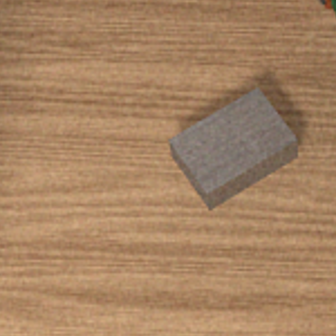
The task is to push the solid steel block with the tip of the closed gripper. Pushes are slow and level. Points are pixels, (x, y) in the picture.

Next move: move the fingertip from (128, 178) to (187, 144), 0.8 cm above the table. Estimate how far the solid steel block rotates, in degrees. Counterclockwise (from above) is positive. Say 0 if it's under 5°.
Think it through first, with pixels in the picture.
In the picture, it goes mostly right.
The center of mass is at (234, 148).
The push's line passes above the center of mass.
Pushing right, above the center of mass, turns it clockwise.
Answer: -10
